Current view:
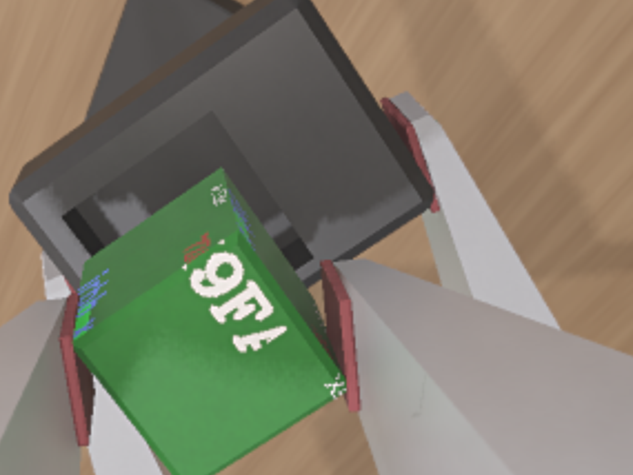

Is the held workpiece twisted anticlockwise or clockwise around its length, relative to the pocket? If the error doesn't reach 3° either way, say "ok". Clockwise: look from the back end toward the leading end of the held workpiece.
ok
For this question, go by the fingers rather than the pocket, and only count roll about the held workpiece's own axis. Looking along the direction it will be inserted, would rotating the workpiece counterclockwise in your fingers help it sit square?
No
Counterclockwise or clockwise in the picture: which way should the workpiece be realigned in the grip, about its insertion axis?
clockwise
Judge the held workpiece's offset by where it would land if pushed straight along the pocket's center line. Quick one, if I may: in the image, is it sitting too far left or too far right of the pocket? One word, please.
right
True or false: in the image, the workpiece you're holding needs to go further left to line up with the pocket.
True
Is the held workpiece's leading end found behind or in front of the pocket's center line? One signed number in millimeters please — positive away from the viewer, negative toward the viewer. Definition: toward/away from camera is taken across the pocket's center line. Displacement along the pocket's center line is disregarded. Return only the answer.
+2.0
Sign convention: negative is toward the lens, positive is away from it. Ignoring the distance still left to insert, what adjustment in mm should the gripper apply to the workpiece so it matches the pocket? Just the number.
-2.0
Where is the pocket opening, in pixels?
[188, 237]
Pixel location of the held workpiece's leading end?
[199, 278]
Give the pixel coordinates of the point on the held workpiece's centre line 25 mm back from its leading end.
[209, 352]
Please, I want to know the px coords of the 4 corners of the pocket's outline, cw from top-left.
[60, 216], [212, 110], [314, 258], [166, 356]
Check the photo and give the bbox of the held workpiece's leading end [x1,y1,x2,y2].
[95, 176, 303, 375]
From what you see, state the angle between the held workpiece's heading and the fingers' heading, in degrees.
0°
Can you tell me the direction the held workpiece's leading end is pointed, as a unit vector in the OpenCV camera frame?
[0.00, -0.32, 0.95]
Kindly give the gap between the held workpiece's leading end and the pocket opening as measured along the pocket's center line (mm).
11.7 mm
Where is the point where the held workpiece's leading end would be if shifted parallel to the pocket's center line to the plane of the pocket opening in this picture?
[196, 251]
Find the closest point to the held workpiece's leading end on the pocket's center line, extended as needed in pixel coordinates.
[191, 263]
